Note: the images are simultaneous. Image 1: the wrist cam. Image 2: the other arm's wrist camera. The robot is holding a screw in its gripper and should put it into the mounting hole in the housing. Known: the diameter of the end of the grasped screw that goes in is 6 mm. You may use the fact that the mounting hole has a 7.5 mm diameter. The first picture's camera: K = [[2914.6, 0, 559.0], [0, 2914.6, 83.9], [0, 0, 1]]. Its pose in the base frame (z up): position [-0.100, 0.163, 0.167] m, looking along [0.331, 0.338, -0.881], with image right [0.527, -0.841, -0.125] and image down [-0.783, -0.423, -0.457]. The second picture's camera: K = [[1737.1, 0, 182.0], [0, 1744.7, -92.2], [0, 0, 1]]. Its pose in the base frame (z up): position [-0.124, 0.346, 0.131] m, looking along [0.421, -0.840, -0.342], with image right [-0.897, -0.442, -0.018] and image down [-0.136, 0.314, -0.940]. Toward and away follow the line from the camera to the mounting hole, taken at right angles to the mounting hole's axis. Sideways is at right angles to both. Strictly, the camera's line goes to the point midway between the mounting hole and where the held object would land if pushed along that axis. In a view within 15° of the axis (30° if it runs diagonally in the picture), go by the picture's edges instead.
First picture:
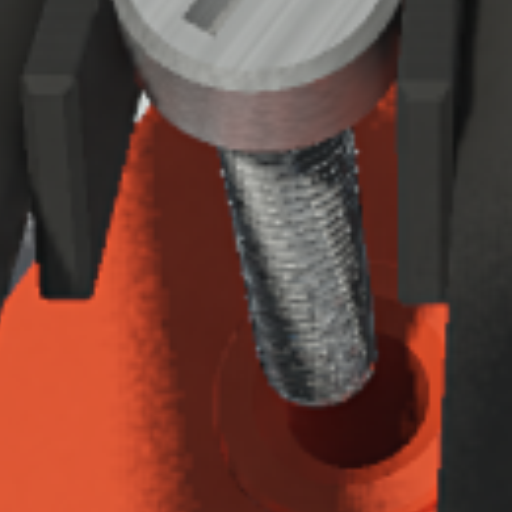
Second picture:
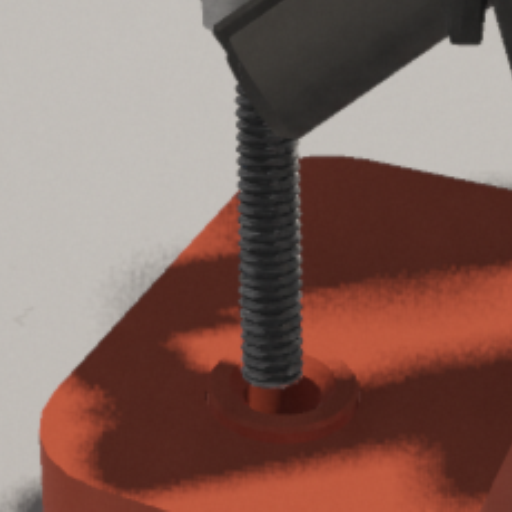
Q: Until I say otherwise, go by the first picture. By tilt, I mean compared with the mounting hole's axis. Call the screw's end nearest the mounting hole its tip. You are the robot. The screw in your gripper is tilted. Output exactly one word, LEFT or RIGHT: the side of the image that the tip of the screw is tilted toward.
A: LEFT

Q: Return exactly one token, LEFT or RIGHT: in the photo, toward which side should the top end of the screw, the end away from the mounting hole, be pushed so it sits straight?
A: LEFT

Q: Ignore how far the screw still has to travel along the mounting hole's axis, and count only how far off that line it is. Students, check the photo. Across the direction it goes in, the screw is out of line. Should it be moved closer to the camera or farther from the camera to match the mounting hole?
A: Closer

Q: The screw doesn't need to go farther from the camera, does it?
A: No, it doesn't.

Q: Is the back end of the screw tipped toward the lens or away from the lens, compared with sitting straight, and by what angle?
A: Toward the lens, 3.8°

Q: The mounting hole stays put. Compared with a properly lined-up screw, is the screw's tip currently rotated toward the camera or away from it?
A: The tip is rotated 3.8° away from the camera.

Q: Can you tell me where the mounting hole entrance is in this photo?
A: (351, 388)

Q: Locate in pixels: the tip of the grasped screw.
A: (318, 354)

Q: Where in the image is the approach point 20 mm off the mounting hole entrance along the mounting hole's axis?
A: (267, 224)

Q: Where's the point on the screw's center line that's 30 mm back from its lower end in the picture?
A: (276, 80)

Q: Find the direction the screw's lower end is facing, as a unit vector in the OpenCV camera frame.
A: [-0.02, 0.46, 0.89]

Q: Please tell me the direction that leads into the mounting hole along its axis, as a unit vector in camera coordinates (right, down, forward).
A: [0.12, 0.46, 0.88]

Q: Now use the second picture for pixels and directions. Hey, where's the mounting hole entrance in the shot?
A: (282, 382)

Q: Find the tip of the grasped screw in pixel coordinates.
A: (272, 375)

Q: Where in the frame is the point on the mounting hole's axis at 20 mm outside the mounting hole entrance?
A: (283, 198)

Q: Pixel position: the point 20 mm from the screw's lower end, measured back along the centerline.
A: (268, 176)

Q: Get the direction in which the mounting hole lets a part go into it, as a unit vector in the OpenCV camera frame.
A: [0.02, 0.94, 0.34]

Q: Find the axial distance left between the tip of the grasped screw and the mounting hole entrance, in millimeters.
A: 1.8 mm

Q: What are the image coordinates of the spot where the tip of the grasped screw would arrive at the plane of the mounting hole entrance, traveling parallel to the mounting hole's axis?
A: (272, 391)

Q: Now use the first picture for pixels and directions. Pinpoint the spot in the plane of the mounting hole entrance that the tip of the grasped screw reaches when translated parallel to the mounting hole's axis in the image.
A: (325, 367)

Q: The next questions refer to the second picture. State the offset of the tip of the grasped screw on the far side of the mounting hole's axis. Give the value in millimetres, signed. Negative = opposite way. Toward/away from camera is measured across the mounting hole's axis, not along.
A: -1.6

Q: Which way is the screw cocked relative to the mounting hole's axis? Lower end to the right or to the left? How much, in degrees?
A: right, 1.2°

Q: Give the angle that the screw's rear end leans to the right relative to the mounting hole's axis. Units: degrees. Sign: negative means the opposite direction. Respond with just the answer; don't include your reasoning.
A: -1.2
